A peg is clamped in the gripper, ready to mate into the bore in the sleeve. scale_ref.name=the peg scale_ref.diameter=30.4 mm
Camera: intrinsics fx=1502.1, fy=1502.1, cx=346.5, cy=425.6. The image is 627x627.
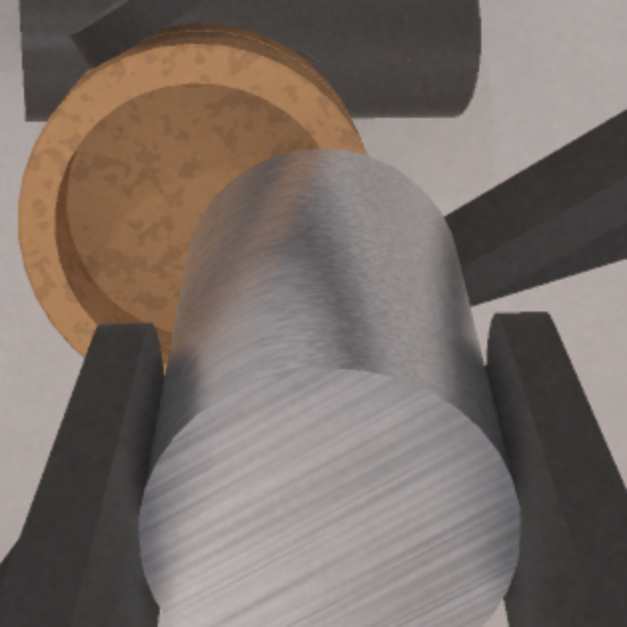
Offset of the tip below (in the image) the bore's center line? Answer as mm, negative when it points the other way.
5

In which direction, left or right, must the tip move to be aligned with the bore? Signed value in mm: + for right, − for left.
-13

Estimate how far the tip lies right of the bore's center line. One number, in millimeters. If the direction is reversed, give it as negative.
13

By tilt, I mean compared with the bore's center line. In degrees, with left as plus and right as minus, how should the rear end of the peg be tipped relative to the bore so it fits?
-2°

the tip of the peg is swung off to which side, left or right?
right

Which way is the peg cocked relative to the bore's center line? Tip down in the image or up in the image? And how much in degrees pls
Up, 8°

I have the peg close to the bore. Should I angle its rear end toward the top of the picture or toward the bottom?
Top
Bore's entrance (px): [201, 230]
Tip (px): [322, 281]
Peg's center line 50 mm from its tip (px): [329, 518]
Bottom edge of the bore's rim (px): [206, 368]
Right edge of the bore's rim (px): [346, 228]
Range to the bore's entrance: 17.0 cm
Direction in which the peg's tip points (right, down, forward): [-0.03, -0.47, 0.88]
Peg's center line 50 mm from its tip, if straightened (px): [353, 444]
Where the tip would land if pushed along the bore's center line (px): [320, 270]
